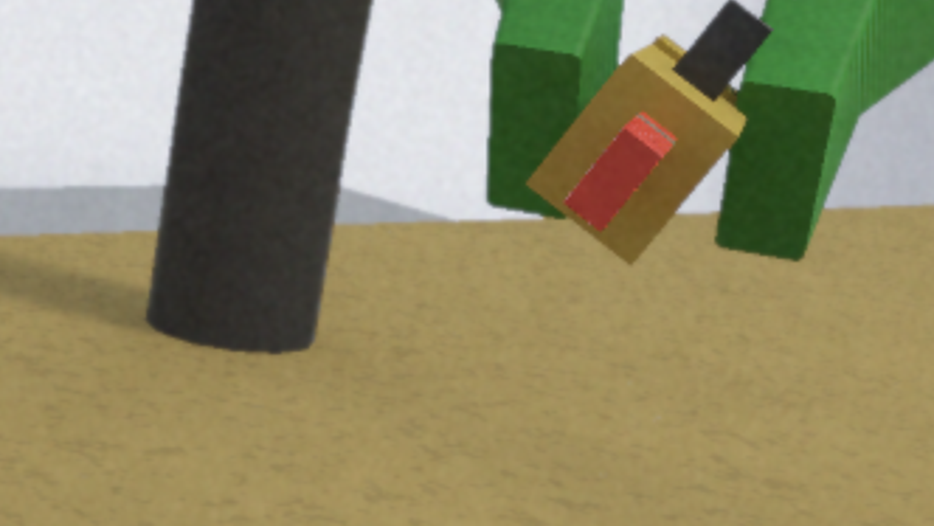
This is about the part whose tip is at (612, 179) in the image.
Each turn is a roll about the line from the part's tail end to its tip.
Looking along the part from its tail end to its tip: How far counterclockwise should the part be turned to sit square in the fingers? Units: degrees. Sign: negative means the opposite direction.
-28.1

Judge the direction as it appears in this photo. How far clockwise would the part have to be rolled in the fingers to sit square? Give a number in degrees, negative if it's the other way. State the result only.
-28.1
